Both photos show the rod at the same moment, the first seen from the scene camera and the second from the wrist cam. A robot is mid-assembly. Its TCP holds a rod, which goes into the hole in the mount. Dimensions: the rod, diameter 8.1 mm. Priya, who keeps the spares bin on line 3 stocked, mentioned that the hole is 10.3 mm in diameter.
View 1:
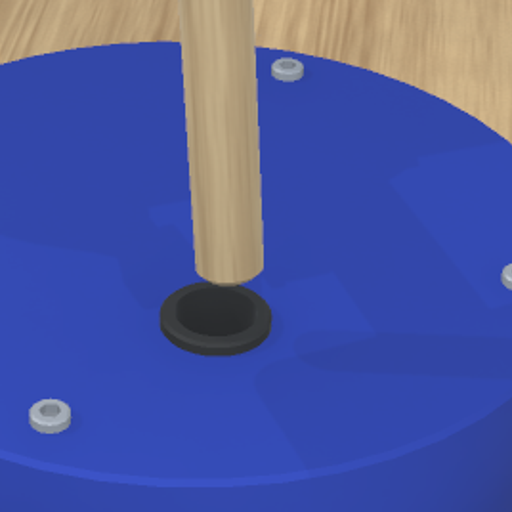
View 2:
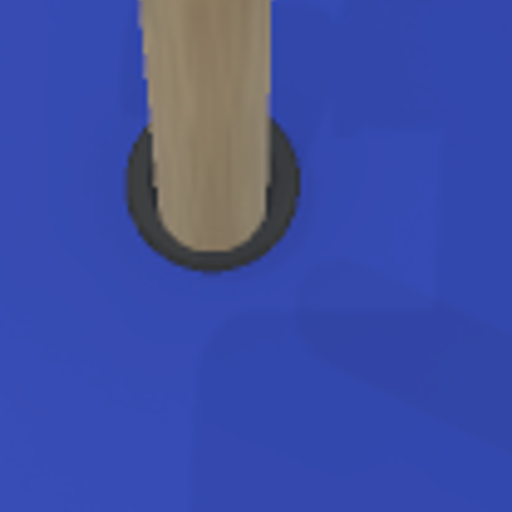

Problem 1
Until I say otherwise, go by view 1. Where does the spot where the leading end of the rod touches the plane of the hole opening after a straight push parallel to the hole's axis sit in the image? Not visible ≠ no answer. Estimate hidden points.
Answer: (227, 329)
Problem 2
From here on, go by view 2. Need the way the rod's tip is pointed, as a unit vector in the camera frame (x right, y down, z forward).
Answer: [-0.03, 0.52, 0.85]
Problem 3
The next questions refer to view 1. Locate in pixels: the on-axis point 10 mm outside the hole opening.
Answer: (218, 243)
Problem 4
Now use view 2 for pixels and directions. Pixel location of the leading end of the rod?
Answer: (212, 203)
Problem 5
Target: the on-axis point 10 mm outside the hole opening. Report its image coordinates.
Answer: (216, 147)
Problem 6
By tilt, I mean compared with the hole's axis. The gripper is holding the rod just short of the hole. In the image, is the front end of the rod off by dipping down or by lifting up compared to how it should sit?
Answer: down
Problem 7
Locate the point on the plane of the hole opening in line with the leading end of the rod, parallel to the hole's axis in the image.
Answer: (209, 228)
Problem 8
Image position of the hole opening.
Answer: (213, 179)
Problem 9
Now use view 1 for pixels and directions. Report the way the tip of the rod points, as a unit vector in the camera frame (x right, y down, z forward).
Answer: [0.08, 0.82, 0.56]
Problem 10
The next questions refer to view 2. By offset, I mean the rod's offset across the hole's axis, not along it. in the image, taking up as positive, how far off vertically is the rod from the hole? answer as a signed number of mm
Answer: -3.9 mm
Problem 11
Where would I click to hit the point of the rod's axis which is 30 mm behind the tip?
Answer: (206, 33)
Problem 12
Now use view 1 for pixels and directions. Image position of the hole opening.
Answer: (215, 311)
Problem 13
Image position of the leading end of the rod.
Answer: (230, 272)
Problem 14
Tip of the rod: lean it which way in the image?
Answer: Left
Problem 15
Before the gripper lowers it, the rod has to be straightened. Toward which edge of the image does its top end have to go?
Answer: Right
